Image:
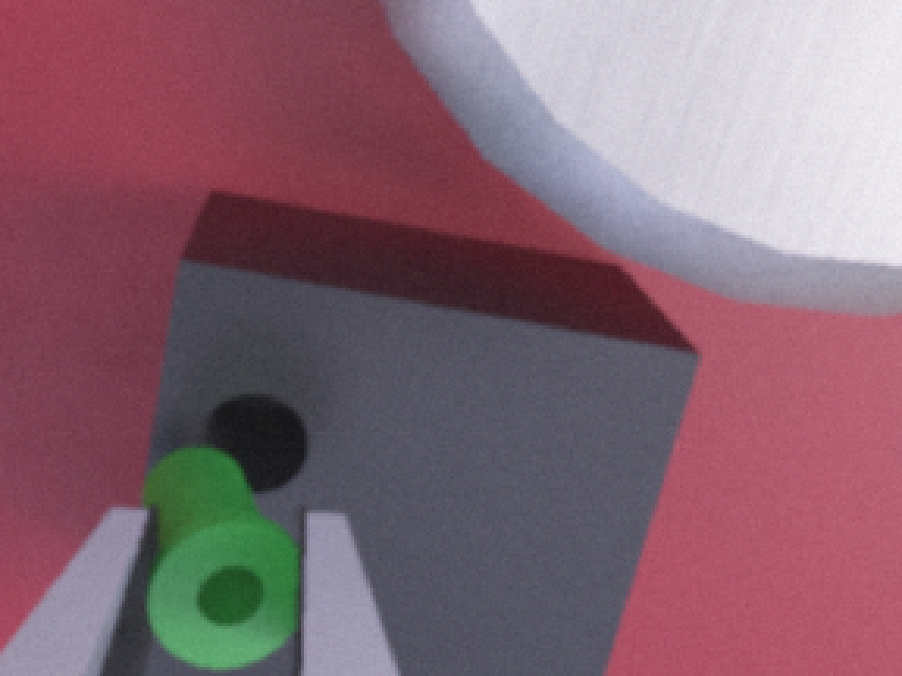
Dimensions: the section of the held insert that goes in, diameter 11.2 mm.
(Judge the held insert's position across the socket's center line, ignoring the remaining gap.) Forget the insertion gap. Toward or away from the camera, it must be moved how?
Toward the camera
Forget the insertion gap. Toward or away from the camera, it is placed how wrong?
Too far away from the camera
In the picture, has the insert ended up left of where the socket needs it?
Yes
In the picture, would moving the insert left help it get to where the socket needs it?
No
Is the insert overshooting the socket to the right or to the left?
left
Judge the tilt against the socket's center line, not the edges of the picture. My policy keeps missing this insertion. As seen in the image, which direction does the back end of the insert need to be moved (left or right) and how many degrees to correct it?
Left, 14.7 degrees
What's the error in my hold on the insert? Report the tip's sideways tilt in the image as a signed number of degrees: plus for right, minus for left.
-14.7°
